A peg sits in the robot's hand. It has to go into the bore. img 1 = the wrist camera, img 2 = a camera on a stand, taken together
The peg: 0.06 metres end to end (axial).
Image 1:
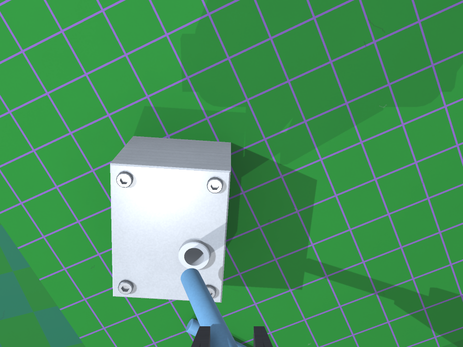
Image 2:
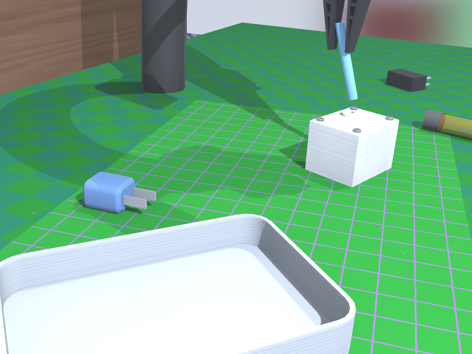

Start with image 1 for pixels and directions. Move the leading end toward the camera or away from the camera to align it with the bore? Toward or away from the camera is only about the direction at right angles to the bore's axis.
toward

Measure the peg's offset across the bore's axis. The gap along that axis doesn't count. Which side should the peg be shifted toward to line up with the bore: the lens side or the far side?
the lens side

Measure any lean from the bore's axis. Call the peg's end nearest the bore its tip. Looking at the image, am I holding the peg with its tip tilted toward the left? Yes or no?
Yes

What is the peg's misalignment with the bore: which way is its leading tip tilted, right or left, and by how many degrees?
Left, 18 degrees

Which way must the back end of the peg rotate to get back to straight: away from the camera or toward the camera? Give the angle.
Away from the camera, 5°

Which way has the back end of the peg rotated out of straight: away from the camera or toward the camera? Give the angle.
Toward the camera, 5°
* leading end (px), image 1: (190, 276)
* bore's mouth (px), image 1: (194, 256)
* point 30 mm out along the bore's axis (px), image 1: (186, 303)
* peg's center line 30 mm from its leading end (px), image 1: (213, 325)
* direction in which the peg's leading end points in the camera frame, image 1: [-0.32, -0.28, 0.91]
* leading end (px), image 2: (353, 99)
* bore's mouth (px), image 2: (349, 111)
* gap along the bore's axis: 0.96 cm
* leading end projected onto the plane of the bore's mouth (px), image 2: (351, 111)
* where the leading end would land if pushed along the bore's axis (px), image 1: (192, 263)

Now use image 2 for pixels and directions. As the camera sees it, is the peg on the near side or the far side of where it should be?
the far side
